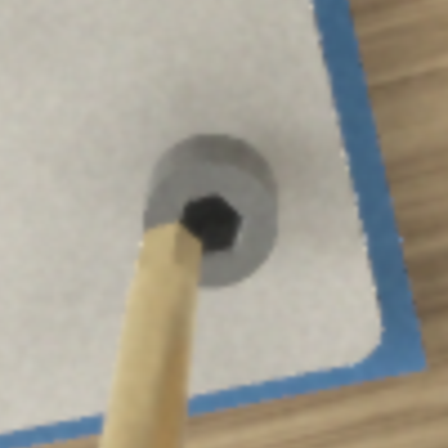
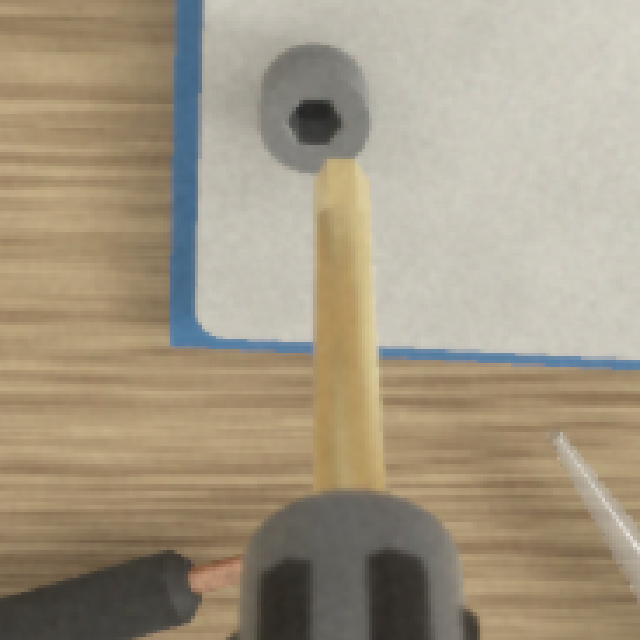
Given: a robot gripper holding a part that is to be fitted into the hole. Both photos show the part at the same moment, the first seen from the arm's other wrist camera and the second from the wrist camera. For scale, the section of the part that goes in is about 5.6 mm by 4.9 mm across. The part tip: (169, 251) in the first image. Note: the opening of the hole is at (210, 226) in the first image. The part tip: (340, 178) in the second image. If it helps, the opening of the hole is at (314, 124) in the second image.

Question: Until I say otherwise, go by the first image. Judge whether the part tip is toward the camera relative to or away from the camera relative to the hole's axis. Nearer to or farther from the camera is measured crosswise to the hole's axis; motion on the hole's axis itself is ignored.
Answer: toward
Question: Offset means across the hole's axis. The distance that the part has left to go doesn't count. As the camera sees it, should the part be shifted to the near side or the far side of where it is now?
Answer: the far side
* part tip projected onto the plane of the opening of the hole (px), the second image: (339, 140)
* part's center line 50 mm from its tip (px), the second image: (348, 488)
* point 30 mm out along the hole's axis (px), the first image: (199, 370)
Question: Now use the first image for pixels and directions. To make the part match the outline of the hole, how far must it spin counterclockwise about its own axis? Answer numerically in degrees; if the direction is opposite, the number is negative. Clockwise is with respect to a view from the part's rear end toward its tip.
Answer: -4
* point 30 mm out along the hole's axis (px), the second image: (314, 269)
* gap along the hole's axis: 9 mm
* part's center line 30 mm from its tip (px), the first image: (149, 398)
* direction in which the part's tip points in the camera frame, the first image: [0.08, -0.36, 0.93]
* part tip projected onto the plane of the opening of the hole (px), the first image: (174, 214)
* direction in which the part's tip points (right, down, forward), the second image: [-0.03, -0.58, 0.81]
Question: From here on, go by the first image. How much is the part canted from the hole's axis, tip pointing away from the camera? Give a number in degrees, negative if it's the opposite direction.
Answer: 1
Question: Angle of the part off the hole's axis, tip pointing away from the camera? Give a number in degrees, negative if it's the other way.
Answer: 1
